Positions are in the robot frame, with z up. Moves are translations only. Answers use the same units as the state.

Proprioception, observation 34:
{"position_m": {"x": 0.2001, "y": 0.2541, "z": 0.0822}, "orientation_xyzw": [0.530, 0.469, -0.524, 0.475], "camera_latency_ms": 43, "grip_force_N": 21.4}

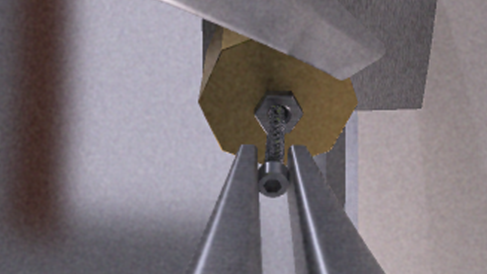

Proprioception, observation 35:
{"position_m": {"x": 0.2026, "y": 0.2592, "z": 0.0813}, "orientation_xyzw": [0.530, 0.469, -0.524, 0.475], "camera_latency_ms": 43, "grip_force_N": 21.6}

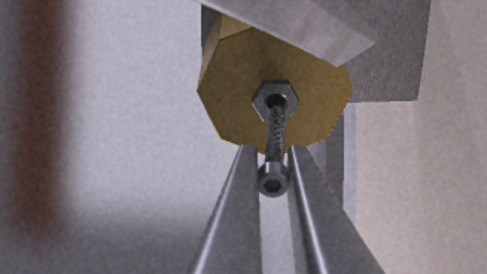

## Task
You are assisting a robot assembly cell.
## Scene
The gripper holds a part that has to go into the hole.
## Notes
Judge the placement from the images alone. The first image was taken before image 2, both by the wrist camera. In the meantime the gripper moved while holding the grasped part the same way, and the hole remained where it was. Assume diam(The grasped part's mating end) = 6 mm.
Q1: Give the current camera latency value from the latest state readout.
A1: 43 ms
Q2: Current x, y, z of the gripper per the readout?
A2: {"x": 0.2026, "y": 0.2592, "z": 0.0813}
